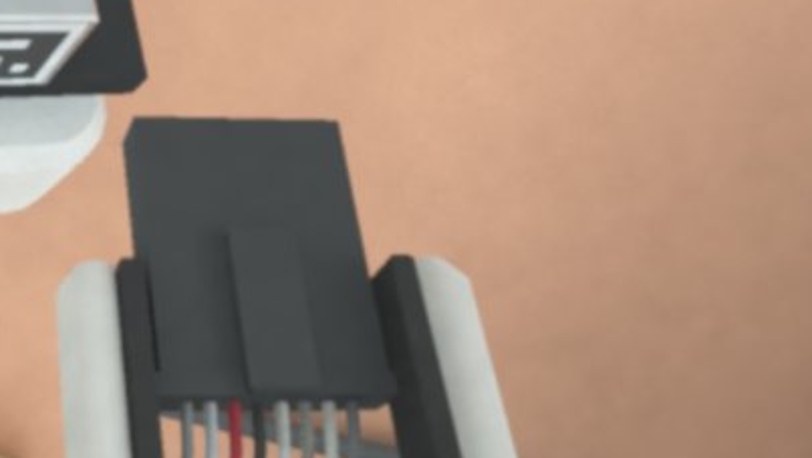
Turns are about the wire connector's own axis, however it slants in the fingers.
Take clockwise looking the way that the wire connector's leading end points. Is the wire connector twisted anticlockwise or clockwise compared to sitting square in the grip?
Clockwise

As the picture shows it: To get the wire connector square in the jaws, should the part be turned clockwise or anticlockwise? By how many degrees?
Anticlockwise, 4°

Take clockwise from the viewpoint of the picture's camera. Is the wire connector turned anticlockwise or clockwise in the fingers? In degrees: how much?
Clockwise, 4°

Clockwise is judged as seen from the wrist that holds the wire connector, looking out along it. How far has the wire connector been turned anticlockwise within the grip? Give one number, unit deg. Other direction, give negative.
-4
